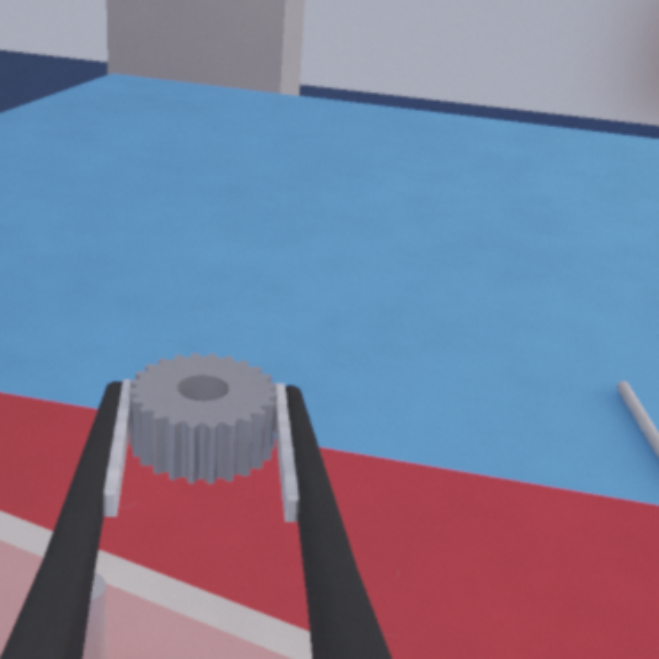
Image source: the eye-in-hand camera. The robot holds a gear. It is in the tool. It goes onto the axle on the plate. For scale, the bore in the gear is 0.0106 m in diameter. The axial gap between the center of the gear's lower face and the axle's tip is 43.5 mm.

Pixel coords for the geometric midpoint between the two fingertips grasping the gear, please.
(203, 391)
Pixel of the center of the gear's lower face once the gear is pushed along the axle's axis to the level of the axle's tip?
(198, 600)
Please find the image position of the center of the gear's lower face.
(201, 441)
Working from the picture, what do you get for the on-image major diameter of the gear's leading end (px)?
130
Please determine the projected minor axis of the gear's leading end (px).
71
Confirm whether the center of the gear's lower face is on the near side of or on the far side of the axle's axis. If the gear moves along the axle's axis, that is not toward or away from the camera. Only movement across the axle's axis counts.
near side
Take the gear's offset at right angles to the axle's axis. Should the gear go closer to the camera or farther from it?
Farther
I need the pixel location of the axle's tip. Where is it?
(84, 585)
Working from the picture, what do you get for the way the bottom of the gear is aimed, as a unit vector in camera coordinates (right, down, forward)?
[-0.01, 0.90, 0.44]
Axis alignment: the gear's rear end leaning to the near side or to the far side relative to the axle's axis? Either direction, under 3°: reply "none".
none
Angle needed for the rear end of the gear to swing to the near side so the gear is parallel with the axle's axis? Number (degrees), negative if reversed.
0
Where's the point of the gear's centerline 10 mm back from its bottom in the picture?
(202, 400)
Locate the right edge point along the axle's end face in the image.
(105, 585)
